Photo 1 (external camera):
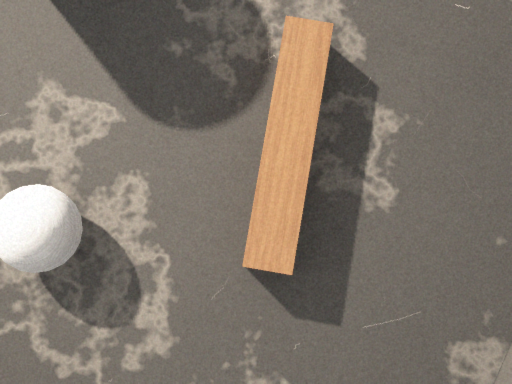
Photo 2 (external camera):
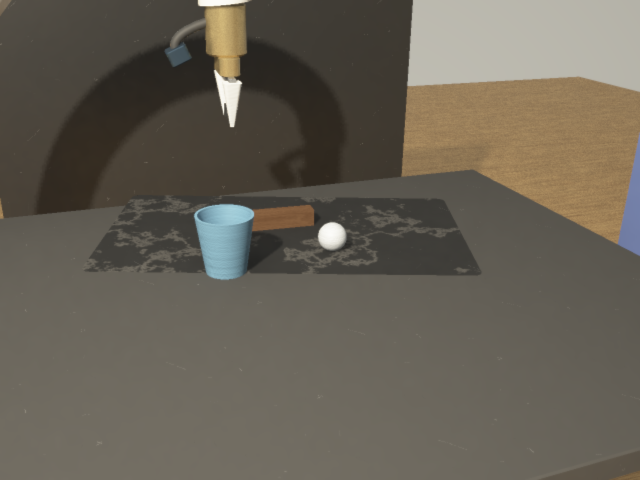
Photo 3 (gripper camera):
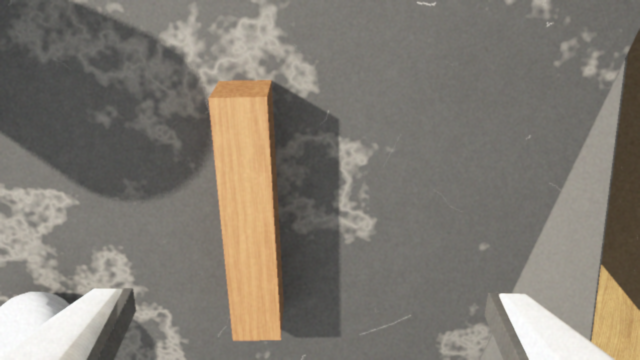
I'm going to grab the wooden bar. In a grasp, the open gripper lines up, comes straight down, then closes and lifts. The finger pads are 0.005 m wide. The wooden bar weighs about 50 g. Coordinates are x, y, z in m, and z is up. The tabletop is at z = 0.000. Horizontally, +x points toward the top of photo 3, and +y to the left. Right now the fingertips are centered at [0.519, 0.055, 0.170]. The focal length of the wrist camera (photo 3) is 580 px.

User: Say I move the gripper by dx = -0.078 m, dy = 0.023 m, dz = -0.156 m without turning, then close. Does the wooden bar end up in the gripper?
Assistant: Yes.

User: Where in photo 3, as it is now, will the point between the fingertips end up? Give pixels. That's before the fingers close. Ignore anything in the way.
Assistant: [267, 240]

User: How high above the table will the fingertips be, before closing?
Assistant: 0.014 m

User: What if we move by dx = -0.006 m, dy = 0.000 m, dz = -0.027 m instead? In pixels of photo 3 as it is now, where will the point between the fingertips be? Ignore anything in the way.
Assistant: [312, 252]

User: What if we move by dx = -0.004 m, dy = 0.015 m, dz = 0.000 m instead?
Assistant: [235, 320]

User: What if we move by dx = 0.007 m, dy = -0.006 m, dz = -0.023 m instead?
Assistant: [340, 210]

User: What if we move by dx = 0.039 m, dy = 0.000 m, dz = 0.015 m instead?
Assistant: [308, 132]

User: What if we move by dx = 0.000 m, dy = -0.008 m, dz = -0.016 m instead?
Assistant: [351, 256]
